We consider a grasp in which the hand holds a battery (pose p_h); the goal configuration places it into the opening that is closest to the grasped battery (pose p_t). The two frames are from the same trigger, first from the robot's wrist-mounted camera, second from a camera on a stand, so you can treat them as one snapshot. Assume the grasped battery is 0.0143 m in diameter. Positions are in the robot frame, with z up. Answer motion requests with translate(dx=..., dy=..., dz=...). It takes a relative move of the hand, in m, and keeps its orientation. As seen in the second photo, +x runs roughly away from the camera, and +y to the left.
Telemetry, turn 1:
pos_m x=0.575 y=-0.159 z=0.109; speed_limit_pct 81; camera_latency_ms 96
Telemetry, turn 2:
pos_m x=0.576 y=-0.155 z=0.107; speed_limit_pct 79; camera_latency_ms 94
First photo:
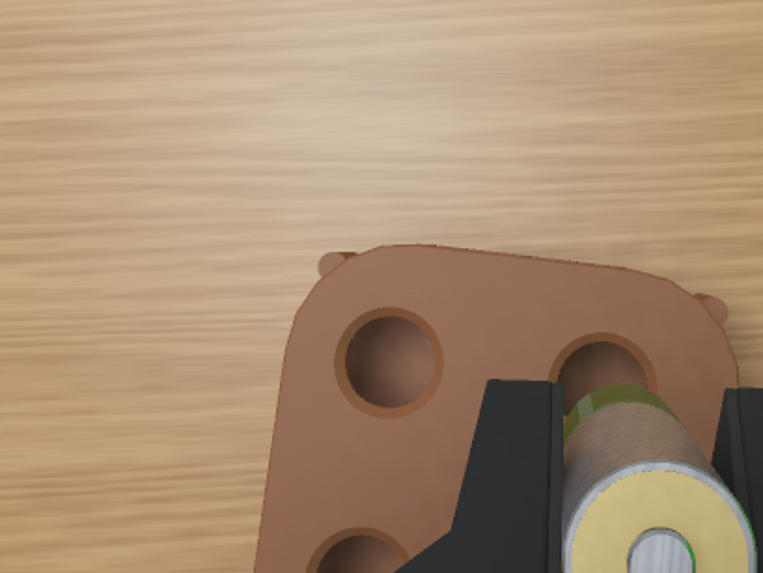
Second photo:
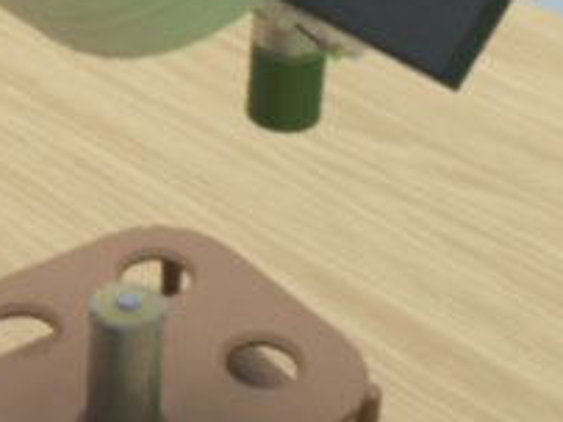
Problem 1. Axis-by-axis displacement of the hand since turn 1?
x=0.001 y=0.004 z=-0.002
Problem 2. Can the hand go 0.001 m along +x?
translate(dx=0.001, dy=0.000, dz=0.000)
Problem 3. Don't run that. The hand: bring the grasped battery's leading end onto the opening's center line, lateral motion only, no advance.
translate(dx=0.000, dy=0.000, dz=0.000)
